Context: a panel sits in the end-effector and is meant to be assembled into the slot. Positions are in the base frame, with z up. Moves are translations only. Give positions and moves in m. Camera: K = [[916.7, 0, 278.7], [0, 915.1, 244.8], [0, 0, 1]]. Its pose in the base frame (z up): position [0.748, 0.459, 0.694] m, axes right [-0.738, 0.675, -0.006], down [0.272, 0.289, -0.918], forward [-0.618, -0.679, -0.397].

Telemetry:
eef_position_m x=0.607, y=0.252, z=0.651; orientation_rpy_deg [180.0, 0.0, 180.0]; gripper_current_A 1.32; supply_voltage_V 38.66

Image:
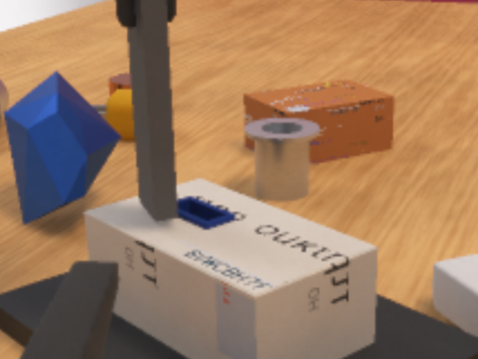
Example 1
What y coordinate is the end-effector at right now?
0.252
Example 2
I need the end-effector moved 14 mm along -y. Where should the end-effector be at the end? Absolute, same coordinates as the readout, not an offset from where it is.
x=0.607, y=0.238, z=0.651
